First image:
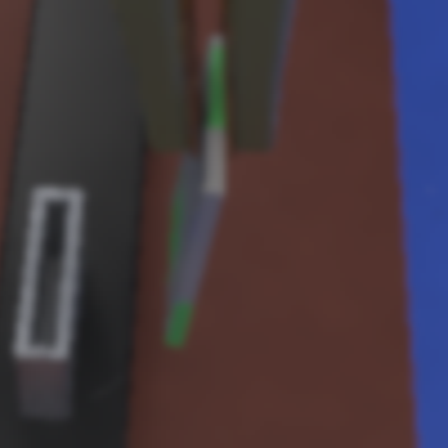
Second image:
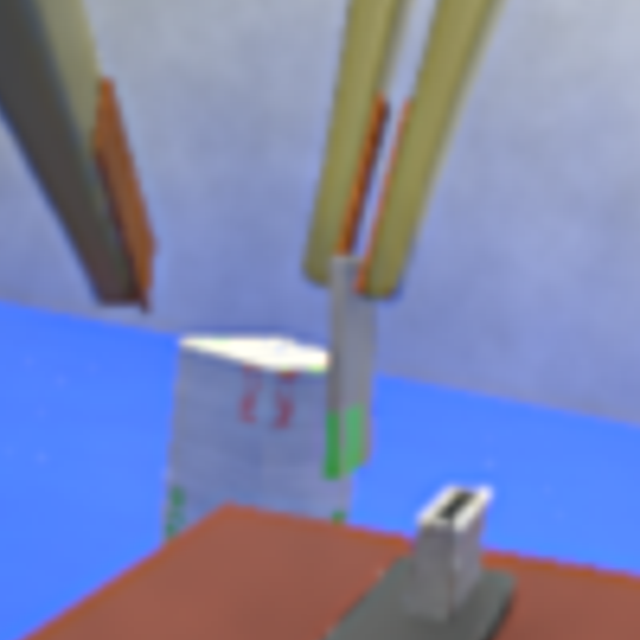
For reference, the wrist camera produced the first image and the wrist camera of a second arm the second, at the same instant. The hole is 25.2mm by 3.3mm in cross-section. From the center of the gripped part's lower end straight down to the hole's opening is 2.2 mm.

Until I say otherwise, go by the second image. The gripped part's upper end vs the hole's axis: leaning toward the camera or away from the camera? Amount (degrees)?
away, 4.2°
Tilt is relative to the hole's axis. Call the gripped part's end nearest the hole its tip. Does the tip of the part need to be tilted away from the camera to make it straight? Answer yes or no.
yes
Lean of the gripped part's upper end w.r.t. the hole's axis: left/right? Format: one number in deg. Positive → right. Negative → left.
-5.6
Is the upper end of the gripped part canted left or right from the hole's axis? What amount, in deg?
left, 5.6°
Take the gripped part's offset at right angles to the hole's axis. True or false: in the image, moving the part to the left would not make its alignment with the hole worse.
False
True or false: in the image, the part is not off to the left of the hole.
False
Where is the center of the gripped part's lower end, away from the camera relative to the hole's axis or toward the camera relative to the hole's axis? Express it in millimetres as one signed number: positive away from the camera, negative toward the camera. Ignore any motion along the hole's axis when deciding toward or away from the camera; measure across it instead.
3.5
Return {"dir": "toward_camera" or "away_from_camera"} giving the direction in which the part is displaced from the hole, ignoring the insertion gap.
{"dir": "away_from_camera"}
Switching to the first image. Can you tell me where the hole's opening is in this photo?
[50, 269]
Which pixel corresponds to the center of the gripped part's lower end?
[177, 270]
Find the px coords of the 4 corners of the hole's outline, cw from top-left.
[45, 197], [69, 198], [54, 347], [29, 345]
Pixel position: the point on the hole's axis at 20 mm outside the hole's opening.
[46, 166]
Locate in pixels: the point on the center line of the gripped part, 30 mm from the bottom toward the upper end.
[214, 121]
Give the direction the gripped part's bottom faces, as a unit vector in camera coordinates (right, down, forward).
[-0.19, 0.55, 0.81]
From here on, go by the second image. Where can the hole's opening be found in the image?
[455, 504]
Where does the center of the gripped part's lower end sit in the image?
[349, 471]
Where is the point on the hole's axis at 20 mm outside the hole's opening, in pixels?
[474, 371]
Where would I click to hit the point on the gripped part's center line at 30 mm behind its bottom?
[355, 270]
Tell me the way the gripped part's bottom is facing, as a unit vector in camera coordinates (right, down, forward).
[-0.04, 0.99, 0.13]
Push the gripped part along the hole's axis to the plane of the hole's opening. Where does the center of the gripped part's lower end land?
[347, 485]
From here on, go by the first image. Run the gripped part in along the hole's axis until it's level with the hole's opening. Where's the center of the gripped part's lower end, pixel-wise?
[176, 280]
